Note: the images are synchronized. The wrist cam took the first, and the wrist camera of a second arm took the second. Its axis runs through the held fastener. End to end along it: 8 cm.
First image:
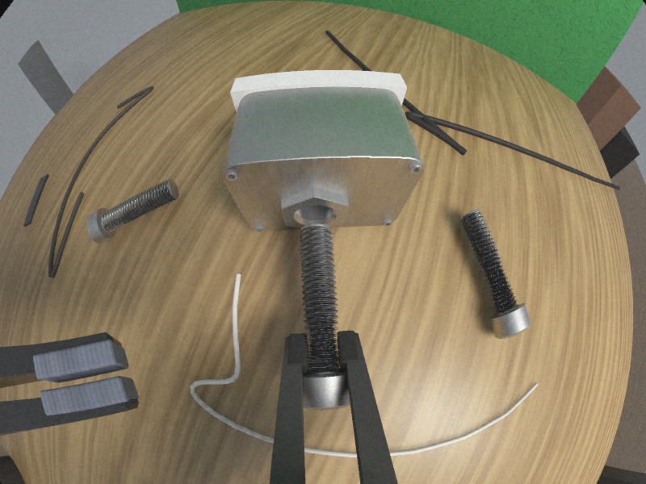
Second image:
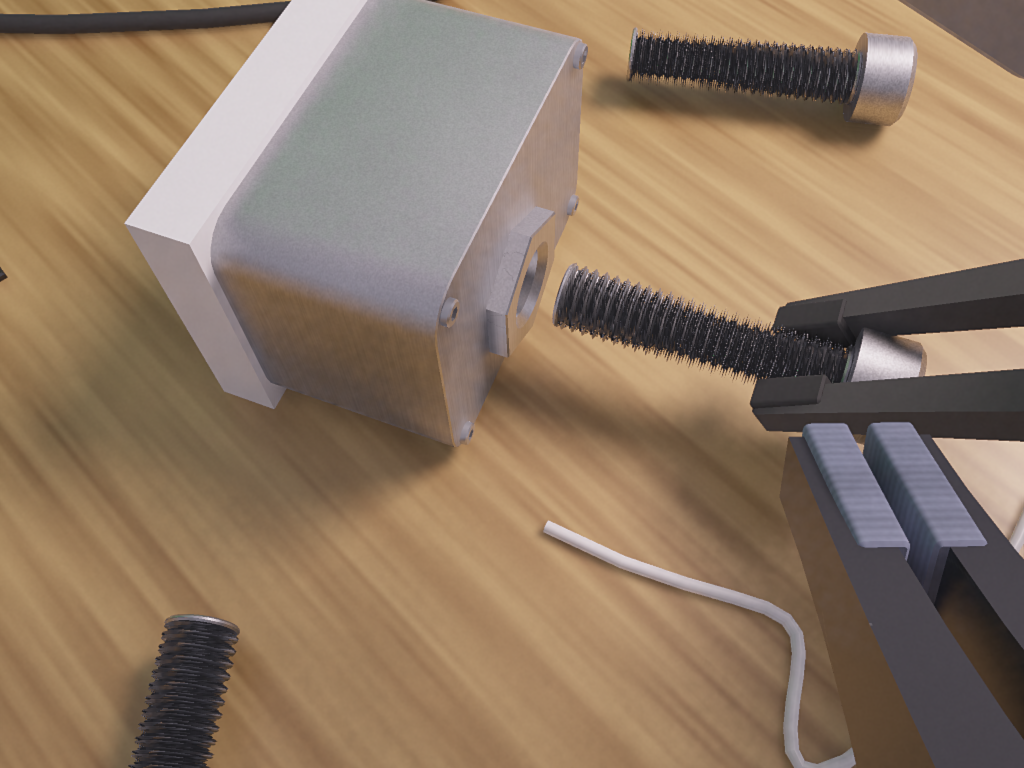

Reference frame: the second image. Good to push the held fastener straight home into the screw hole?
Yes. It's lined up and straight, so slide it straight in.
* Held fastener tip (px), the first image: (316, 230)
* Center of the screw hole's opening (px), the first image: (315, 216)
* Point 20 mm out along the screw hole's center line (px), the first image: (317, 254)
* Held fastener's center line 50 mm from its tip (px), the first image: (322, 337)
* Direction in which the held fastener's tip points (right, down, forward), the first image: [-0.07, -0.94, 0.34]
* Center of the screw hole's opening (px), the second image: (532, 285)
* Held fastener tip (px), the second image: (562, 294)
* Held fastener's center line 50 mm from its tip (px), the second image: (773, 358)
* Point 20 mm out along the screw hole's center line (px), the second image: (613, 310)
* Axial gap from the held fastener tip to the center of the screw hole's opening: 7.6 mm
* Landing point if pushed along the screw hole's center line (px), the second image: (532, 285)
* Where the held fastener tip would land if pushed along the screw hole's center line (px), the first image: (315, 216)
